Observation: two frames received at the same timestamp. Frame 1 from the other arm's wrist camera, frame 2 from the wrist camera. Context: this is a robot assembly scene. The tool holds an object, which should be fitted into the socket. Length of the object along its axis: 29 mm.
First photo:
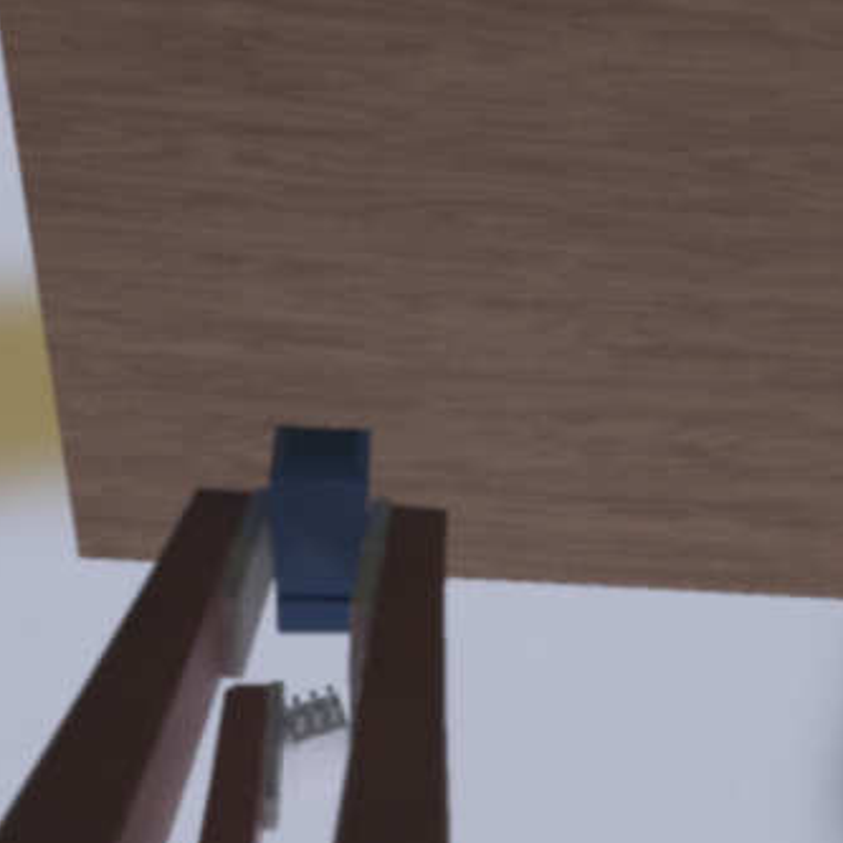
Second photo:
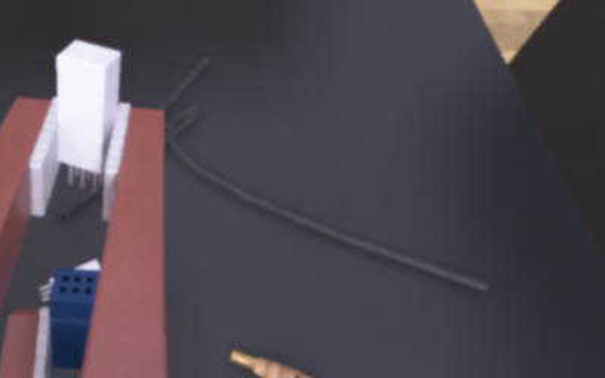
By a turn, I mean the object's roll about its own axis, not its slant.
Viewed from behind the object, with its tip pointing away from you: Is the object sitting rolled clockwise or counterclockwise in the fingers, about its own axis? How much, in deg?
18° clockwise
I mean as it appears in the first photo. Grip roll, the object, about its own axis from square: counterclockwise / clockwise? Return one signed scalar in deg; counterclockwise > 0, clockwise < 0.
+18
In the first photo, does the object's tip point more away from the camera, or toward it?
Toward
